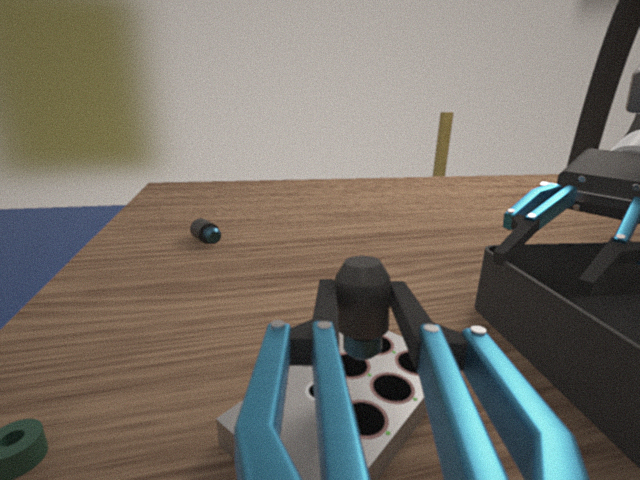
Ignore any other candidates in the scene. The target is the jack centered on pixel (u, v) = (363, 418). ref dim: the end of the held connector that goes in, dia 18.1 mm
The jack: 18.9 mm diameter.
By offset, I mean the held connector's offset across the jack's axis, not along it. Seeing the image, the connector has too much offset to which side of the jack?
The left

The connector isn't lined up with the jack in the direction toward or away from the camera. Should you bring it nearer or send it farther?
Nearer

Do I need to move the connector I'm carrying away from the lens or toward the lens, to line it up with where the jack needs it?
I need to move it toward the lens.

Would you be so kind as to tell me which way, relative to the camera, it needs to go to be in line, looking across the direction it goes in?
Toward the camera

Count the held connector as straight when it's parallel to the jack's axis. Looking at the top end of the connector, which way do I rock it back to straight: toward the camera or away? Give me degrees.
Toward the camera, 3°

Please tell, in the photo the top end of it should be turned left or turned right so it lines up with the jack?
right

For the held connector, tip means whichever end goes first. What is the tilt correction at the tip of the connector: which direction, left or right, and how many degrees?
Left, 3°
